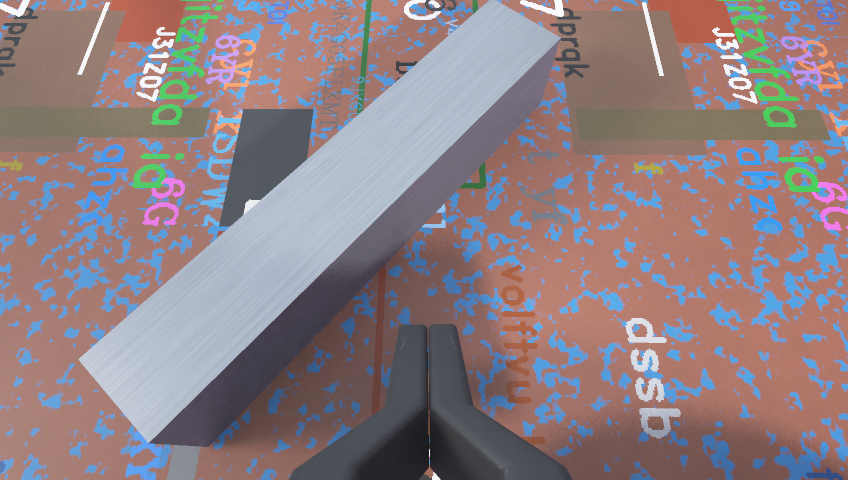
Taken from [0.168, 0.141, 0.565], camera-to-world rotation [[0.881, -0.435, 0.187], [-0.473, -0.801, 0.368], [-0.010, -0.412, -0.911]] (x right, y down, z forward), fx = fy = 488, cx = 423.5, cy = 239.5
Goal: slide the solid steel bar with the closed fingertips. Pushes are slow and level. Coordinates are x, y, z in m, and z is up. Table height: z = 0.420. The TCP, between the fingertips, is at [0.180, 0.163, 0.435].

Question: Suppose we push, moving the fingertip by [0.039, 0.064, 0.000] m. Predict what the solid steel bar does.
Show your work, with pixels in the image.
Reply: The push goes from [428, 357] to [440, 126].
In the image, it goes mostly up.
The center of mass is at [362, 202].
The push's line passes right of the center of mass.
Pushing up, right of the center of mass, turns it counterclockwise.
Answer: It slides, and turns counterclockwise by about 15° (seen from above).
